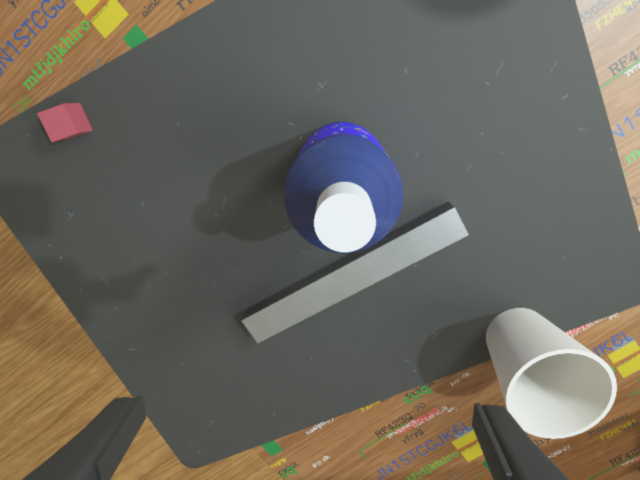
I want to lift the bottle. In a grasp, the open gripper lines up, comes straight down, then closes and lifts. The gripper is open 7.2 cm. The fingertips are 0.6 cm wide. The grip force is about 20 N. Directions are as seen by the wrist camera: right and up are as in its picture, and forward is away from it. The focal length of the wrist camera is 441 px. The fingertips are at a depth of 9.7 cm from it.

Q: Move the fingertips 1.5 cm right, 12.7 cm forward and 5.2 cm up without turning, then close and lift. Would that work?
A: Yes.
